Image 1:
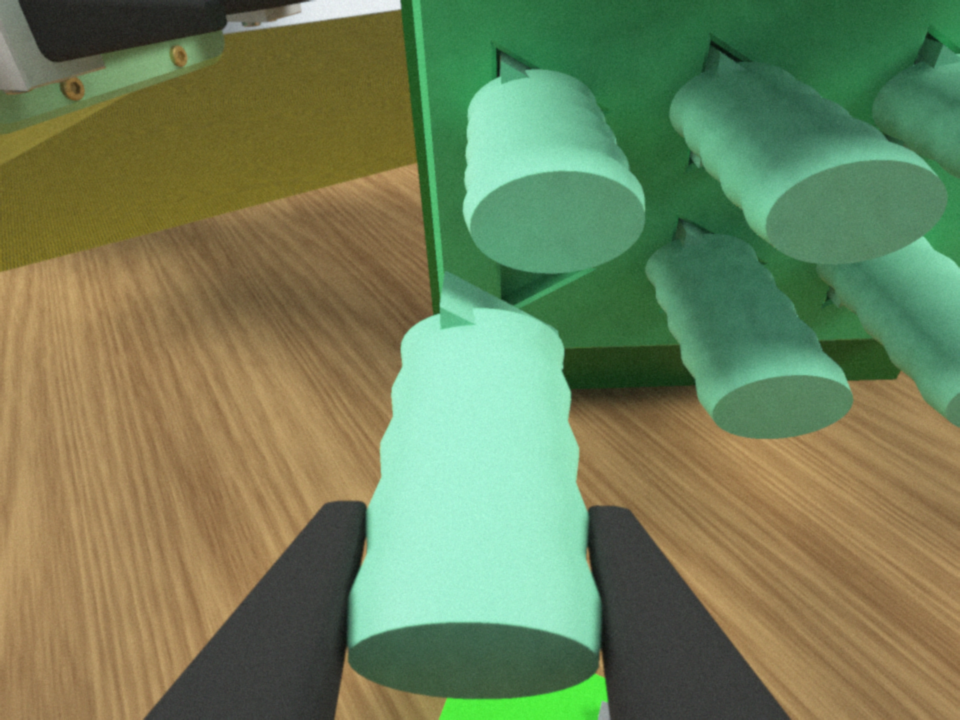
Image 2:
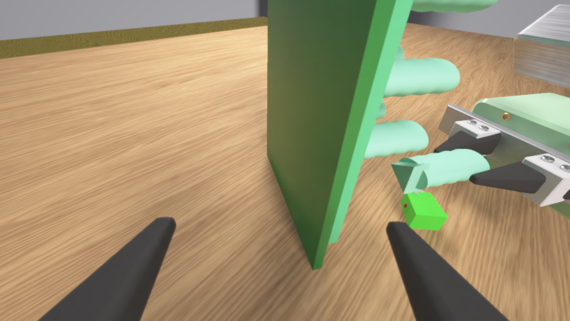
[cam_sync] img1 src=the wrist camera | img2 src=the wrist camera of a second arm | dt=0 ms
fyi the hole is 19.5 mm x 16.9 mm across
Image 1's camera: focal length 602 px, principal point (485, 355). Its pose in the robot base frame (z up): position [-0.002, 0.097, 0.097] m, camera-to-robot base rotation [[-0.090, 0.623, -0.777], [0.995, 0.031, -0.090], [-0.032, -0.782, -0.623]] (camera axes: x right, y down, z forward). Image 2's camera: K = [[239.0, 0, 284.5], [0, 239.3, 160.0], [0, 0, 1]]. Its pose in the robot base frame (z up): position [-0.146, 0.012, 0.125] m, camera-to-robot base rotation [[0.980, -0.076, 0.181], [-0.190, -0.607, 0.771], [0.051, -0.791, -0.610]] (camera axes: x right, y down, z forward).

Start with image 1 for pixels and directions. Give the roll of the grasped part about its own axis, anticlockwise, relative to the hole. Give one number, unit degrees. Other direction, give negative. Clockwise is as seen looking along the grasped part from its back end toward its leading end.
-3
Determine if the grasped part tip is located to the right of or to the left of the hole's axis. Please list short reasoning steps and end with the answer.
Leading end at (483, 325), hole at (530, 270)
Gap along the axis ≈ 33.2 mm
Pushed straight in, it lands at (482, 216)
Its miss has a component of 43.5 px to the left
Scale that way ≈ 5.44 px/mm
Offset = 43.5 / 5.44 = 8.0 mm
So: Left
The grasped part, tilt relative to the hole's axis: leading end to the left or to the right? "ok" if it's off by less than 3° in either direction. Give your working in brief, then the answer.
Leading end at (483, 325)
30 mm back along its center line: (478, 504)
If it were straight, that would be at (484, 508)
The difference has a component of 6.2 px to the left
At about 10.41 px/mm, that's 6.2 / 10.41 = 0.6 mm
Its back end leans asin(0.6 / 30) = 1° that way, so its leading end points to the right
So: ok
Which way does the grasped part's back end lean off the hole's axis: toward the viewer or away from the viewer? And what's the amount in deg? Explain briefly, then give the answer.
If it were straight, the grasped part would be seen about 36° from end-on
It's seen about 35° from end-on
Its back end leans 36 - 35 = 1° toward the viewer, so its leading end points away from the viewer
So: Toward, 1°
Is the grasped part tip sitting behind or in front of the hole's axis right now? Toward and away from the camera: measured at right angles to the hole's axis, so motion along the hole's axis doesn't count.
In front
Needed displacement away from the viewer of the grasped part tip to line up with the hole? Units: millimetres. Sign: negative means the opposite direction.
11.9
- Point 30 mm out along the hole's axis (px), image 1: (543, 372)
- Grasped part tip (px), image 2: (402, 174)
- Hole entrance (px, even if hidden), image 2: (330, 190)
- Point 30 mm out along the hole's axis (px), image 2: (380, 181)
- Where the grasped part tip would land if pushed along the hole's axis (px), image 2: (343, 185)
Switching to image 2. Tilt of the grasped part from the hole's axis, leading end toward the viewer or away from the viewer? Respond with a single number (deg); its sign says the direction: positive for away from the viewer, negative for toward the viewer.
2
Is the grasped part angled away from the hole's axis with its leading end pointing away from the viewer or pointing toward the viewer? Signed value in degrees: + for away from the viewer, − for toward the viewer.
2
